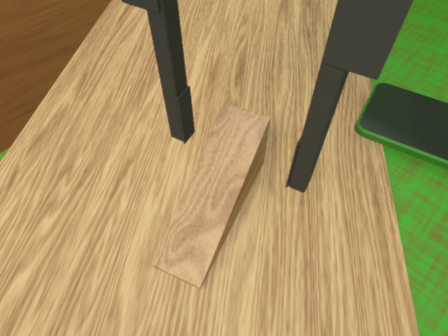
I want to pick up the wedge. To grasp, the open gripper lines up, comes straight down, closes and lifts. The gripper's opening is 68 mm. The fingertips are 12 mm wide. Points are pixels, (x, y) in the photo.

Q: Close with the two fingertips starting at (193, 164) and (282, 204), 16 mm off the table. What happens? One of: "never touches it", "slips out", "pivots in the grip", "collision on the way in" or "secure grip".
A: secure grip
